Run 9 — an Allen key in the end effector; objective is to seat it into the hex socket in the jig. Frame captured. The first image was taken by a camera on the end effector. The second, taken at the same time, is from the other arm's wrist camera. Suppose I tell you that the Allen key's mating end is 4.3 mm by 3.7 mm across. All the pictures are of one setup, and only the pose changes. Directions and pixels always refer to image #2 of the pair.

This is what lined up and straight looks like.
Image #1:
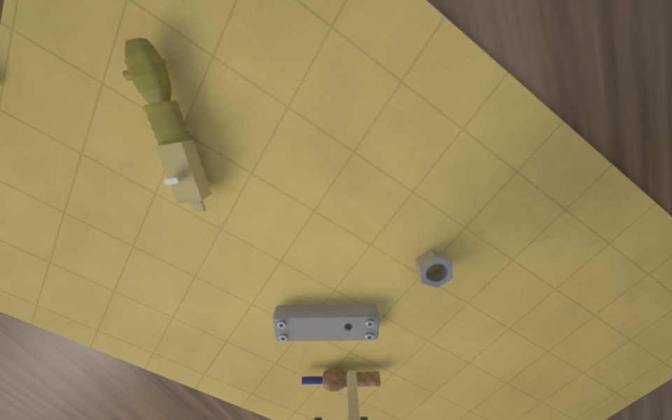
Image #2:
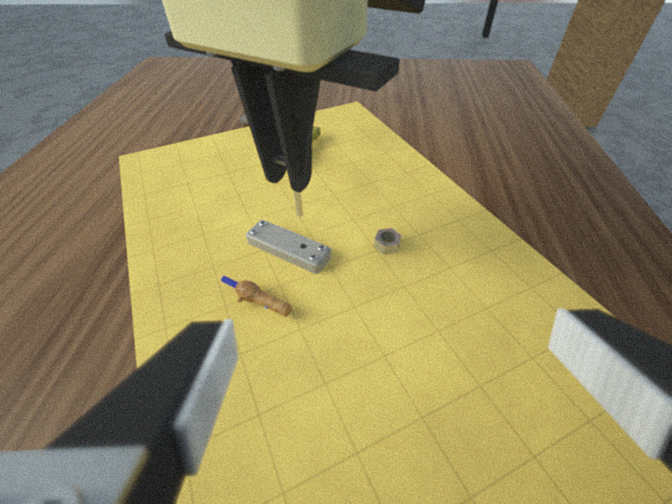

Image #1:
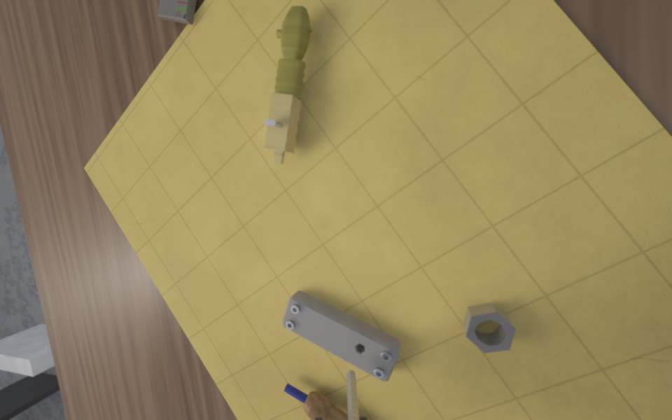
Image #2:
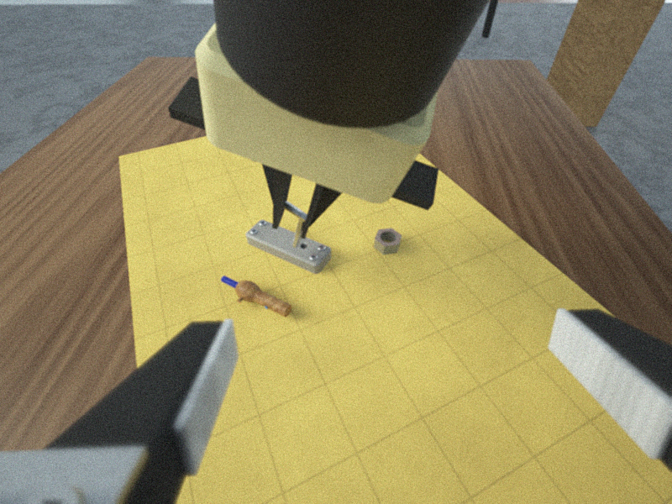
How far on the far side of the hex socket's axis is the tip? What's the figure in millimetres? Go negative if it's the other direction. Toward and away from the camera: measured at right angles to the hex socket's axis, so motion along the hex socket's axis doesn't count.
-5.8
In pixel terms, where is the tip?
(295, 245)

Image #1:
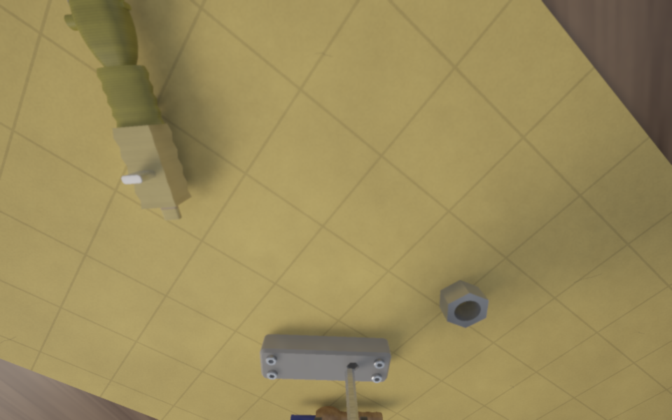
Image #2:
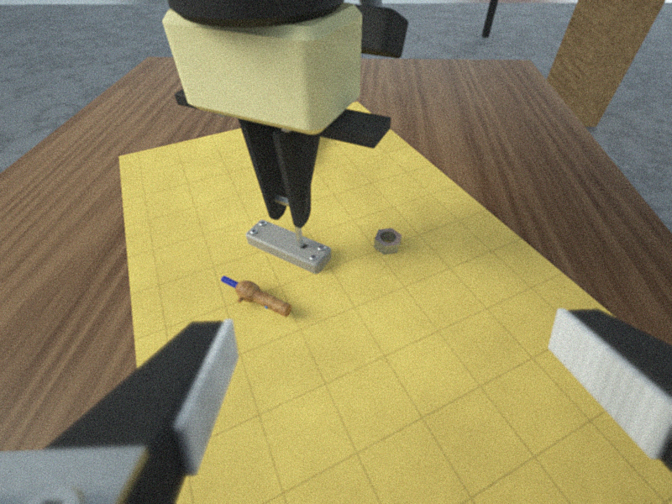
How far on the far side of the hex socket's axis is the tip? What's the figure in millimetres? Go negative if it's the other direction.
0.0
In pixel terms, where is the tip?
(300, 244)
